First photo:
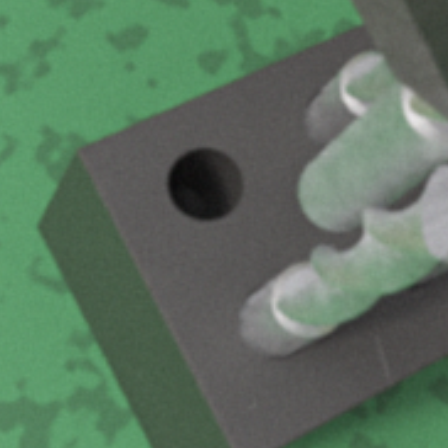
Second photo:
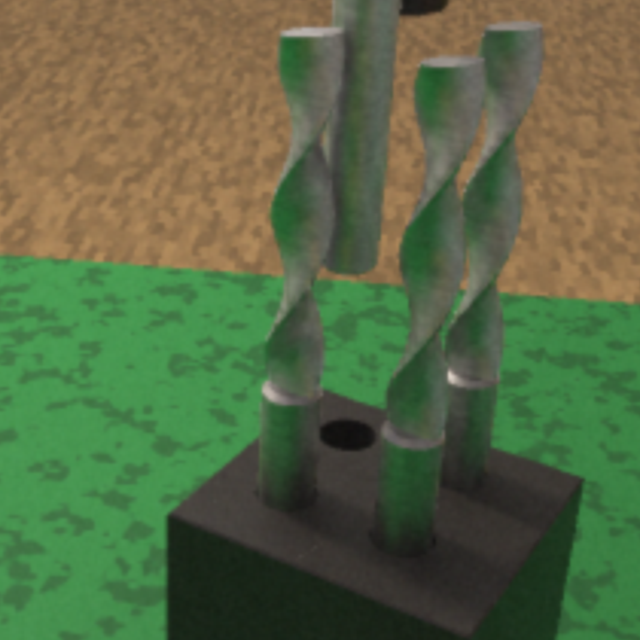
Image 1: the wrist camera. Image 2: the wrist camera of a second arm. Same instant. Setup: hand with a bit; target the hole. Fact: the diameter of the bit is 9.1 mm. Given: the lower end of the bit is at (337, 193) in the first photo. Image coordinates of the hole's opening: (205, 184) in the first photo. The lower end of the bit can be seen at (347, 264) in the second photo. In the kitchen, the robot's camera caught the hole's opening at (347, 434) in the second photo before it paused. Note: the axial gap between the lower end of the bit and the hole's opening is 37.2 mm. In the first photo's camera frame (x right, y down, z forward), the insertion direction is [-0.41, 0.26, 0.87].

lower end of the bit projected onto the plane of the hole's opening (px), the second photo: (331, 473)
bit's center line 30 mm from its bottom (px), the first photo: (410, 131)
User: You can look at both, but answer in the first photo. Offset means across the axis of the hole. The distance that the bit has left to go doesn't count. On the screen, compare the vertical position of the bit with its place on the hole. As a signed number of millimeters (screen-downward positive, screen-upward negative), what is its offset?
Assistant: +8.2 mm
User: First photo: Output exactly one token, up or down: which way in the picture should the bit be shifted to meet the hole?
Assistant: up
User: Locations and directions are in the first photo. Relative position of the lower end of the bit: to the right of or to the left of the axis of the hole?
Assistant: right
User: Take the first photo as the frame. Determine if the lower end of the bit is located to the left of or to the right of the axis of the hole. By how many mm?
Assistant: right, 8.8 mm
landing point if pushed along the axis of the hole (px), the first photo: (268, 251)
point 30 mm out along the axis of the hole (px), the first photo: (251, 130)
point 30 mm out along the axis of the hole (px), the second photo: (360, 275)
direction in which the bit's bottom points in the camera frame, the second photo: [-0.04, 0.89, 0.46]
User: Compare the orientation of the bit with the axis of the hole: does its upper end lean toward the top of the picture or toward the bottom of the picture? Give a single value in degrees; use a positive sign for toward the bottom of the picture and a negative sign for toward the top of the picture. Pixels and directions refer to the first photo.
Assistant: 0
